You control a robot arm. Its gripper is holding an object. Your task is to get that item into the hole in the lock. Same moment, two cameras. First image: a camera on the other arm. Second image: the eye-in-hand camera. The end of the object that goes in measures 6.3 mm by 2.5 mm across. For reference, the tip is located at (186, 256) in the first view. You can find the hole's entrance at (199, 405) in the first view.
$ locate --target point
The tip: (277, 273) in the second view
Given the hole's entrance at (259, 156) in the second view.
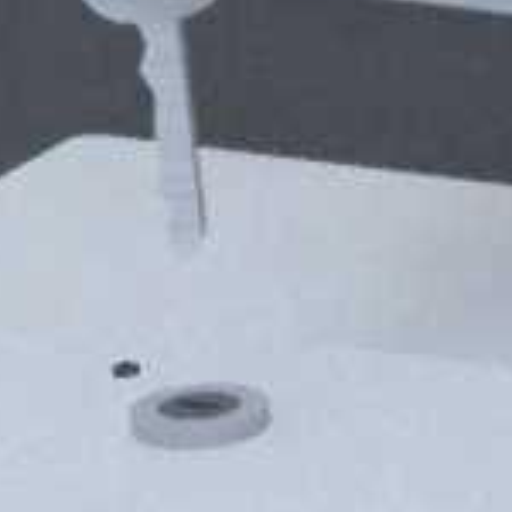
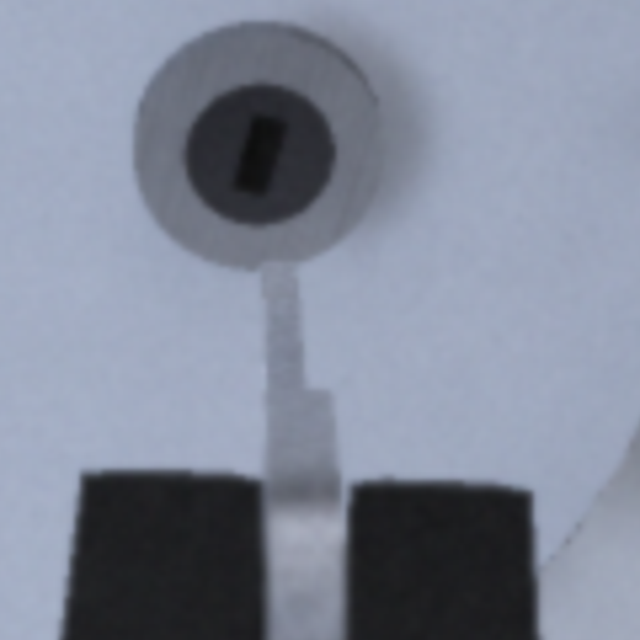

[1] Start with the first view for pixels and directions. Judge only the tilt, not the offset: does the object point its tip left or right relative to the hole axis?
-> right

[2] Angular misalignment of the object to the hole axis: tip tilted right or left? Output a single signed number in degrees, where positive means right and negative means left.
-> 2

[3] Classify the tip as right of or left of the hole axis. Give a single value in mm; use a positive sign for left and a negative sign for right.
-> 0.0

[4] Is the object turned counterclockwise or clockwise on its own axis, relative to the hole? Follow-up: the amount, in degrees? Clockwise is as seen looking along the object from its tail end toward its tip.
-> counterclockwise, 16°

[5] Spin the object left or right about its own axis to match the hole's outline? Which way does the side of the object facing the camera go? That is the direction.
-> left

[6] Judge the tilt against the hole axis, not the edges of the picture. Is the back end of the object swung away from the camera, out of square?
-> No
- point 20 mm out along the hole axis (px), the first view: (187, 270)
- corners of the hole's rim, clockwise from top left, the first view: (174, 405), (185, 399), (223, 405), (212, 411)
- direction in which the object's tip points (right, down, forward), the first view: [0.11, 0.93, 0.34]
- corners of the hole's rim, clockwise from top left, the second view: (254, 113), (289, 122), (265, 197), (231, 189)
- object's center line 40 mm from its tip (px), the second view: (296, 575)
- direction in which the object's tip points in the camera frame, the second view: [-0.02, -0.50, 0.87]
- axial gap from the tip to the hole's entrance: 22.1 mm
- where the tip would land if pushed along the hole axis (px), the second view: (258, 156)
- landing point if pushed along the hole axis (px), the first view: (198, 405)
